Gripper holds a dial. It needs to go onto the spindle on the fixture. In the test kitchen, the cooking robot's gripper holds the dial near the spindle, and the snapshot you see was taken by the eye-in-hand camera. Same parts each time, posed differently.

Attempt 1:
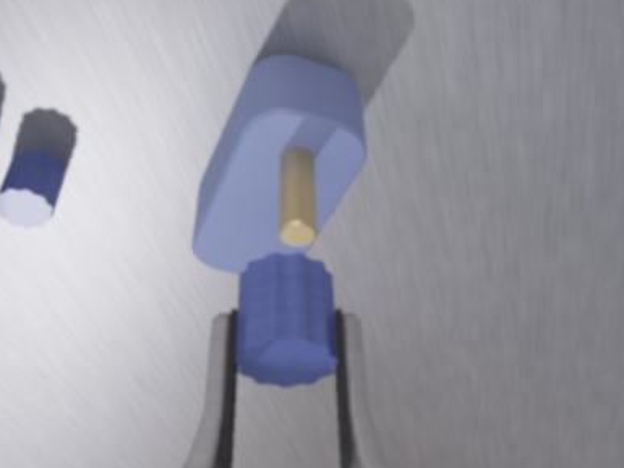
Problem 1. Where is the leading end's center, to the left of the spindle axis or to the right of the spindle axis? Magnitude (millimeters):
2 mm left

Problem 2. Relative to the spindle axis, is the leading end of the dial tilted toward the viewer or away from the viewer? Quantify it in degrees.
4° toward

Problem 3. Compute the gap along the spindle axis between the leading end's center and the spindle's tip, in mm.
28

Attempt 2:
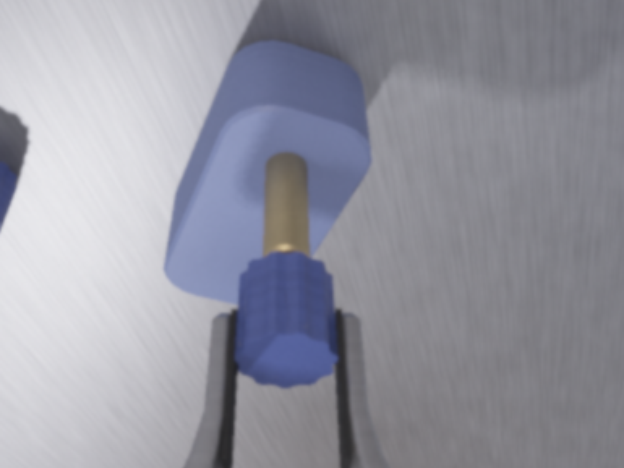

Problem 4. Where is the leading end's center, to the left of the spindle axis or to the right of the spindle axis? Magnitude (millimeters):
0 mm

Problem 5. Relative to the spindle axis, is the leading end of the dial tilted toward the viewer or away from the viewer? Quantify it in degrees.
0°

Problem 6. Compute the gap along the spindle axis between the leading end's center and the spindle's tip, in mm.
4

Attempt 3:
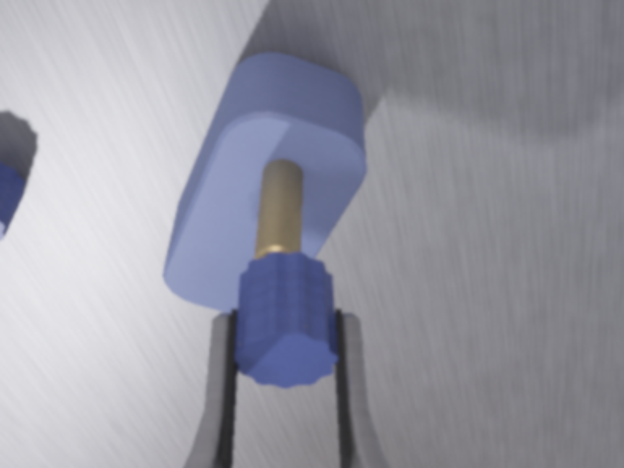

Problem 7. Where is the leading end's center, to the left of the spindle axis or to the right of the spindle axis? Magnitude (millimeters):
2 mm right

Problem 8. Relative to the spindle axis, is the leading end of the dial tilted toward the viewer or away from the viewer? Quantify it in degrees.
3° toward

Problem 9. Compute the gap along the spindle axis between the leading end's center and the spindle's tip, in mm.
5

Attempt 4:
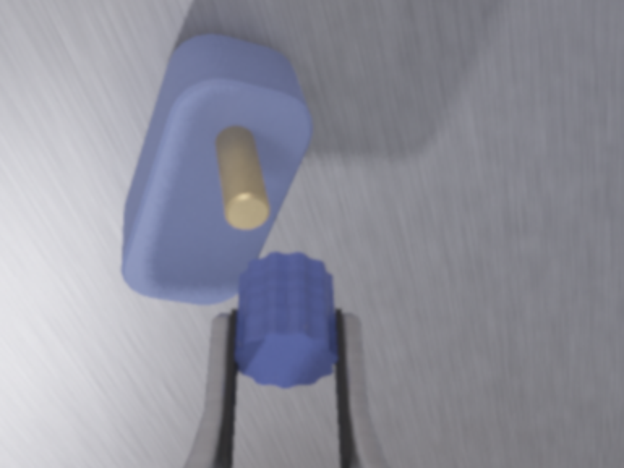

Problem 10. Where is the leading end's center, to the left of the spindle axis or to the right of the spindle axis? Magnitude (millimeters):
4 mm right

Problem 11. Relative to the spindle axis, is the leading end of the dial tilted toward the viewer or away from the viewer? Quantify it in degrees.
7° toward

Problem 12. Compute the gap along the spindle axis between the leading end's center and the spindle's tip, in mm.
16

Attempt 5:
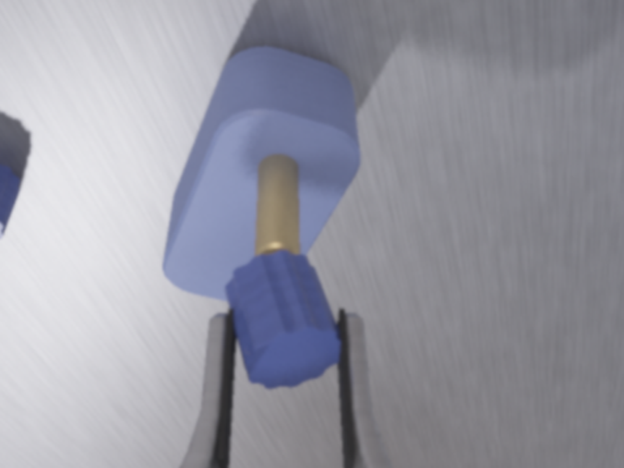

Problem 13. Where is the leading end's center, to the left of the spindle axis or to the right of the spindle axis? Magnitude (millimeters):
1 mm left

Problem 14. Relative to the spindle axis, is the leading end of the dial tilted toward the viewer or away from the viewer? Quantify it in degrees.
1° away

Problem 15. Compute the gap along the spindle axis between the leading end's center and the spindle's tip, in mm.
8

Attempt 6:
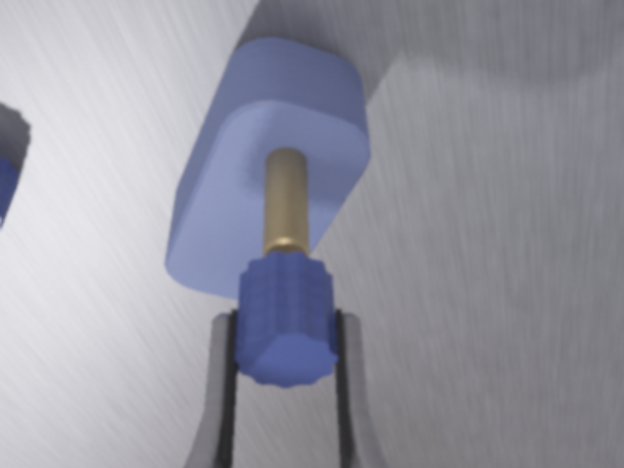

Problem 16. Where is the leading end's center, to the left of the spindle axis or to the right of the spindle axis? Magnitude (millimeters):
0 mm

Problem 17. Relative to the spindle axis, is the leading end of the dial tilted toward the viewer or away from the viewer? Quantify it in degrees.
0°

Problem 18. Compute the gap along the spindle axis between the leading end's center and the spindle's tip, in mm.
5

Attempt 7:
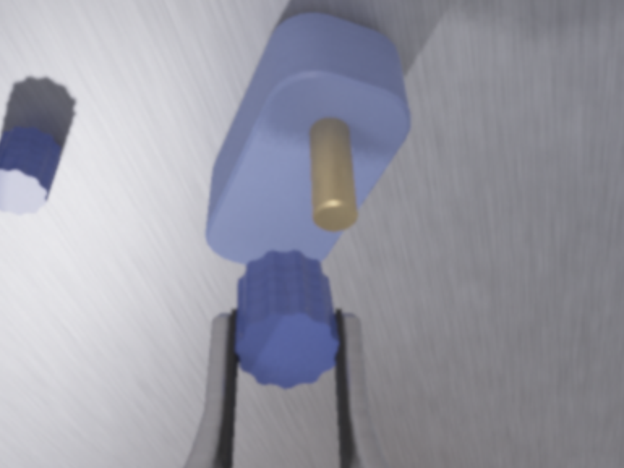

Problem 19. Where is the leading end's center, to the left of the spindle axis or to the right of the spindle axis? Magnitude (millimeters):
10 mm left

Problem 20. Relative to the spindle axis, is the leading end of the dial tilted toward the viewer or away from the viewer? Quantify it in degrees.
13° away

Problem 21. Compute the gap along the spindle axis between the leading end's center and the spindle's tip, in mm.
14

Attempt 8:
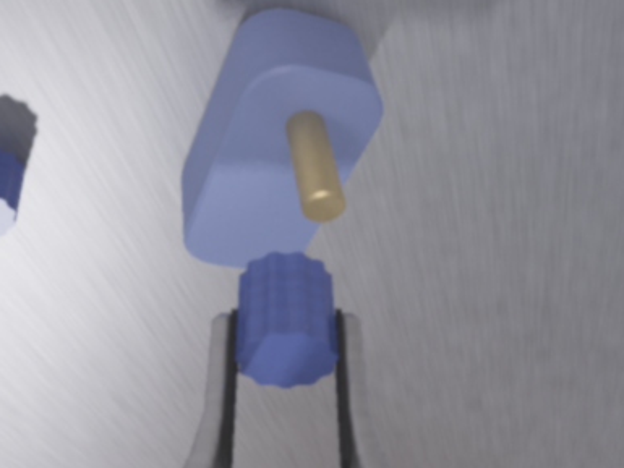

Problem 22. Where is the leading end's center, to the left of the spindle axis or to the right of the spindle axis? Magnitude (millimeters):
10 mm left

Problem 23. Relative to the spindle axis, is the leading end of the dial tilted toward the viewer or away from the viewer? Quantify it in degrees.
1° away

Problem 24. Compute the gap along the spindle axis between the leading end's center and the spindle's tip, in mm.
15
